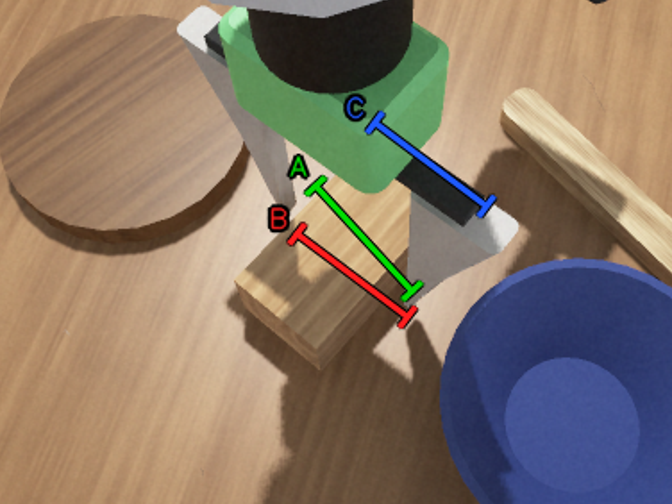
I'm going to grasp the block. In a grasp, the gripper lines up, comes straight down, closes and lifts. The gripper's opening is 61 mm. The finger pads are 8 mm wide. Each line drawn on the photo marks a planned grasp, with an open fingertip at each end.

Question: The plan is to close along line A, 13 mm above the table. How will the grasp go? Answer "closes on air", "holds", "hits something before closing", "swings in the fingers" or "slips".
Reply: holds
